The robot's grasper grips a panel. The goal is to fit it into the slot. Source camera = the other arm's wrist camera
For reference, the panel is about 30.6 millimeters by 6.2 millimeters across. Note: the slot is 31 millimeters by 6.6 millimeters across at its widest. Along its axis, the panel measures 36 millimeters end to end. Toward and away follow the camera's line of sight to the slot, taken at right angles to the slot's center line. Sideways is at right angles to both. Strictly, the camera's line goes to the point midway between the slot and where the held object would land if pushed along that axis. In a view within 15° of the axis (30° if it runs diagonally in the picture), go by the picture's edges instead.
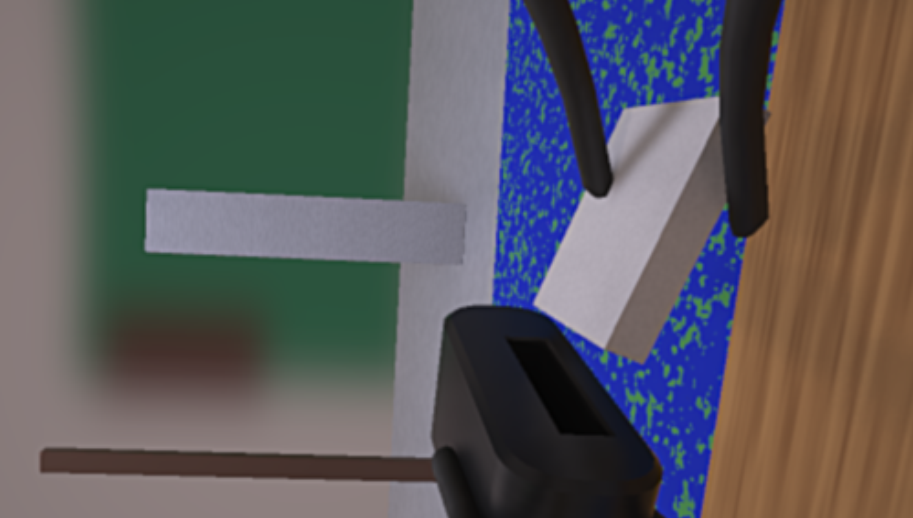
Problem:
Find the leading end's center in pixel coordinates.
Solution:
(581, 331)
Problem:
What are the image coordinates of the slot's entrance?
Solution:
(552, 379)
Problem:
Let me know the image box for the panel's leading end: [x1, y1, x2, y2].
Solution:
[532, 304, 643, 364]
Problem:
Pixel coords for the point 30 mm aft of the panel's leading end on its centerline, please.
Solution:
(668, 151)
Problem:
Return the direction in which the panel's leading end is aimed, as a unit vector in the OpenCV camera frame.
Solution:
[-0.36, 0.91, 0.21]
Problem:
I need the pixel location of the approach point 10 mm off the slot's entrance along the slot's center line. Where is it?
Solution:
(563, 319)
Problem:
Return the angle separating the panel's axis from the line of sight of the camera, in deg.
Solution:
86°
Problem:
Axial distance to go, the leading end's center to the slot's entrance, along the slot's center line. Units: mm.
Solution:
5 mm
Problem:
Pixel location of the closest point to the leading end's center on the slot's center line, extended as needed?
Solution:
(558, 349)
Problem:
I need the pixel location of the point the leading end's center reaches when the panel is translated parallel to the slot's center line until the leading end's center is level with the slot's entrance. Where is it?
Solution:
(575, 360)
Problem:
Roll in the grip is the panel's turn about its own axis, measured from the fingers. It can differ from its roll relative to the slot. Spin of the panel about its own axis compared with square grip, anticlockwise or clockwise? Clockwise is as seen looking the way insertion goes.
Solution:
clockwise
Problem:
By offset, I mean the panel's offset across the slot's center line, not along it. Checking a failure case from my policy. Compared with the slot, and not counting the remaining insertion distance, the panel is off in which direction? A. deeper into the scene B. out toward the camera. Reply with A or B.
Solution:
A
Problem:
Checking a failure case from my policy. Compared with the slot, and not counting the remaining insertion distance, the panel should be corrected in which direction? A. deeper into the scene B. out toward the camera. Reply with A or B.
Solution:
B
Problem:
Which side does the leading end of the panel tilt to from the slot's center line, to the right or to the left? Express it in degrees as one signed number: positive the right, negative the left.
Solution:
-14
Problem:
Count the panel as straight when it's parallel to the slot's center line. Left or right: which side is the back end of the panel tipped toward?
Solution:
Right
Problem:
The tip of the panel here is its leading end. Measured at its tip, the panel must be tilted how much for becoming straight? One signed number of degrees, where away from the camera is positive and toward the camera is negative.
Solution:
+17°
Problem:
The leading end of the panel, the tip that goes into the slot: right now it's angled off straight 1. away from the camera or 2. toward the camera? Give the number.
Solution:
2
